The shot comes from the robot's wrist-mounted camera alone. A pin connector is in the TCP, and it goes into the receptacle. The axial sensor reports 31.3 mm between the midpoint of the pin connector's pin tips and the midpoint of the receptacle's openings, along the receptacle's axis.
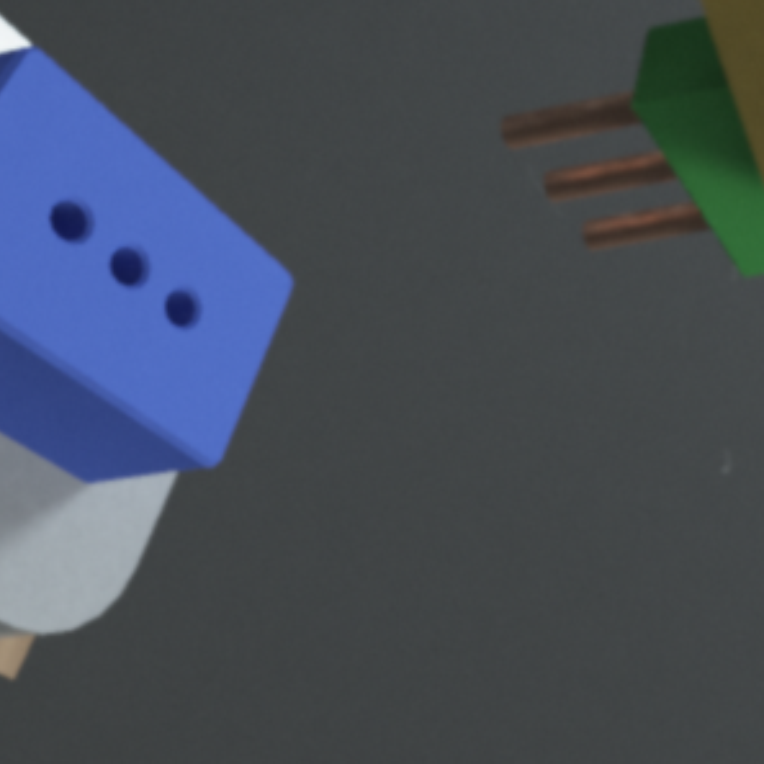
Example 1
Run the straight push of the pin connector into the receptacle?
Yes. It's lined up and straight, so guide it straight in.
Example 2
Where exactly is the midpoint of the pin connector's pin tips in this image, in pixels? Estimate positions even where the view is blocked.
(552, 186)
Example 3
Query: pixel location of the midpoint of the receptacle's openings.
(130, 265)
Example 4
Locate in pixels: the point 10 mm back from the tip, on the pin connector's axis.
(702, 158)
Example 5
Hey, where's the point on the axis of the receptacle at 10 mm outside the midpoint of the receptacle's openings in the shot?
(258, 241)
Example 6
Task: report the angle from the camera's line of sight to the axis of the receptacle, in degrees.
46
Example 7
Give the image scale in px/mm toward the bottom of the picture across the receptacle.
15.0
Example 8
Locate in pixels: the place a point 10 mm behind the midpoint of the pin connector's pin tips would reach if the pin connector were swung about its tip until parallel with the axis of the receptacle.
(702, 158)
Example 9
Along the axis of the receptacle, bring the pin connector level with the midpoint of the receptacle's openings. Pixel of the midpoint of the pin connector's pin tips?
(128, 265)
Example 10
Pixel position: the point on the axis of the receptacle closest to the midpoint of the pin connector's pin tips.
(553, 186)
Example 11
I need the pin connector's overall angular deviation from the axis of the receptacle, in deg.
0
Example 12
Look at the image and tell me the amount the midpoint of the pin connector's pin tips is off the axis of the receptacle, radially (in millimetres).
0.1
